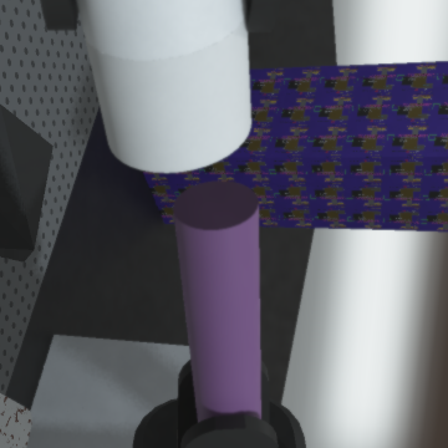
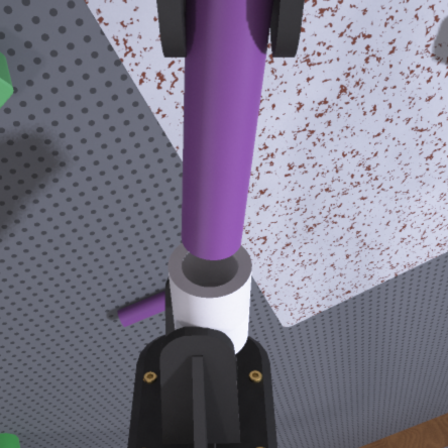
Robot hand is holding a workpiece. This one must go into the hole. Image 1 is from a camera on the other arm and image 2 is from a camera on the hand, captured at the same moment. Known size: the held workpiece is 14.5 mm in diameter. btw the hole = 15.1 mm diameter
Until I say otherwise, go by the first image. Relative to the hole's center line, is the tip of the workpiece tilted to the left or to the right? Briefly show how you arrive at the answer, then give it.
Tip at (215, 204)
50 mm back along its center line: (228, 400)
If it were straight, that would be at (233, 387)
The difference has a component of 6.4 px to the left
At about 4.49 px/mm, that's 6.4 / 4.49 = 1.4 mm
Its back end leans asin(1.4 / 50) = 2° that way, so its tip points to the right
Final answer: Right
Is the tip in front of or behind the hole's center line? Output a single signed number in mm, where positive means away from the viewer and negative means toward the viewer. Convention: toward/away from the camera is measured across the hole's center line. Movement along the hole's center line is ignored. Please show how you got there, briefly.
The first image: tip at (215, 204), hole at (178, 128)
The second image: tip at (211, 238), hole at (210, 265)
Let g be the gap along the axis, d the offset away from the first image's camera, and s the offset to the right in the first image
s ≈ 4.5 mm
In the first image it looks 12.8 mm out along the axis: 0.85 g - 0.53 d + 0.01 s = 12.8
In the second image it looks 0.5 mm across the axis (right is positive): -1.0 d - 0.05 s = 0.5
Solving: g = 14.6 mm, d = -0.7 mm
Final answer: -0.7
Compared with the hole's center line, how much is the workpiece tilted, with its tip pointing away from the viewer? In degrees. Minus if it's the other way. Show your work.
Tip at (215, 204)
50 mm back along its center line: (228, 400)
If it were straight, that would be at (233, 387)
The difference has a component of 12.4 px toward the viewer
At about 3.53 px/mm, that's 12.4 / 3.53 = 3.5 mm
Its back end leans asin(3.5 / 50) = 4° that way, so its tip points away from the viewer
Final answer: 4
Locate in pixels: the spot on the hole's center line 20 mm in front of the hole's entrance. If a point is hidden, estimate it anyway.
(192, 230)
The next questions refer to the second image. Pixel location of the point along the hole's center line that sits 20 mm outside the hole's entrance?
(208, 207)
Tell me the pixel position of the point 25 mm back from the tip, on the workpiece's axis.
(218, 148)
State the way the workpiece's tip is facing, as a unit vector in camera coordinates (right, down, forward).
[-0.08, 0.56, 0.82]
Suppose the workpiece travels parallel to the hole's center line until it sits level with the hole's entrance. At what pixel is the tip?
(212, 278)
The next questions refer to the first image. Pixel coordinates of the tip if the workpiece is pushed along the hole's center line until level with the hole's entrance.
(208, 126)
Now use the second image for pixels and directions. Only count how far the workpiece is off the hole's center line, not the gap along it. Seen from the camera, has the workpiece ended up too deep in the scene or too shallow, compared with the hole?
Too shallow
